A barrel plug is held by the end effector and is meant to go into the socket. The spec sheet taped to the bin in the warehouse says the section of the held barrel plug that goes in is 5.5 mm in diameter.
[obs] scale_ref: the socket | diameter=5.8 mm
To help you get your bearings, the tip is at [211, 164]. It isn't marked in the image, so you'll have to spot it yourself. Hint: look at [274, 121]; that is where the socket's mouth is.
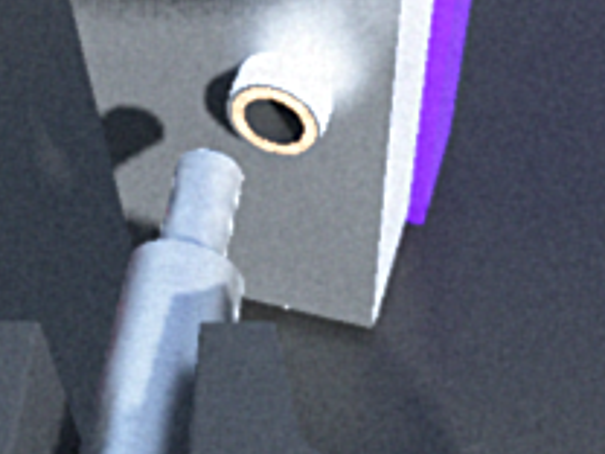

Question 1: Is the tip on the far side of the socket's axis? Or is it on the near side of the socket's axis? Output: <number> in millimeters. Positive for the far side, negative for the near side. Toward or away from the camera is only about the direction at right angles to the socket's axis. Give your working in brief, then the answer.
Tip at [211, 164], socket at [274, 121]
Gap along the axis ≈ 7.7 mm
Pushed straight in, it lands at [238, 96]
Its miss has a component of 8.3 px to the near side
Scale that way ≈ 7.71 px/mm
Offset = 8.3 / 7.71 = 1.1 mm
Final answer: -1.1

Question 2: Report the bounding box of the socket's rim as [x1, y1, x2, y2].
[242, 97, 305, 145]

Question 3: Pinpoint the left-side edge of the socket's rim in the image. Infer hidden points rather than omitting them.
[243, 108]

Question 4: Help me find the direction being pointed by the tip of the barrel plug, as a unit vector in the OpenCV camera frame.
[0.13, -0.92, 0.38]
